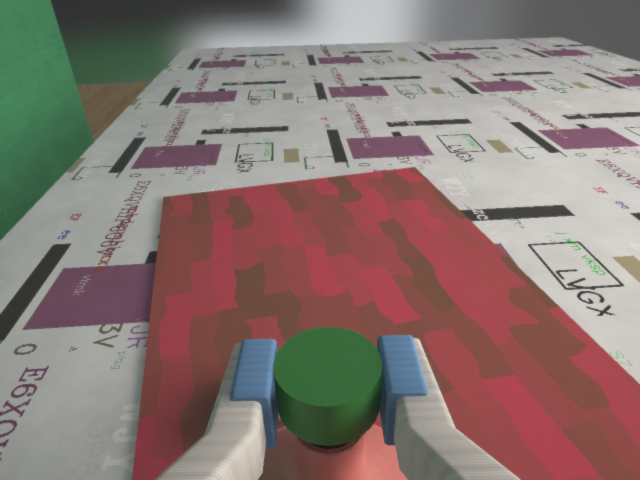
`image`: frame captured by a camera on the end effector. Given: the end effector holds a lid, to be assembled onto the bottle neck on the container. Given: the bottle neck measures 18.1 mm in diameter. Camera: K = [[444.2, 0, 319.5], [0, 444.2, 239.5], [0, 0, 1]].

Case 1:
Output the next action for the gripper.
It's lined up and straight, so slide it straight on.

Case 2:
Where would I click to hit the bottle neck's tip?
(329, 421)

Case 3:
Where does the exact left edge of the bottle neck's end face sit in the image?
(292, 422)

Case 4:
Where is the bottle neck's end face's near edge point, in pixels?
(330, 455)

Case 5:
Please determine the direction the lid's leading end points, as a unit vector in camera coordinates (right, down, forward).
[0.03, 0.87, 0.49]

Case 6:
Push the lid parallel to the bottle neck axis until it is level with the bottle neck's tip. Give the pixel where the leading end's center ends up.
(329, 420)
